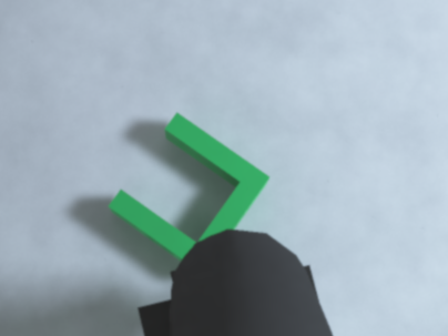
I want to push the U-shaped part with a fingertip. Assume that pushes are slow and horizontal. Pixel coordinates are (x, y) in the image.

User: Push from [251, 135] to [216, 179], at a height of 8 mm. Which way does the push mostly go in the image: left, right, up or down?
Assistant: down

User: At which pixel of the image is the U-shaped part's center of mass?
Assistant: [198, 201]

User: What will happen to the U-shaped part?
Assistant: It slides along with almost no turn.
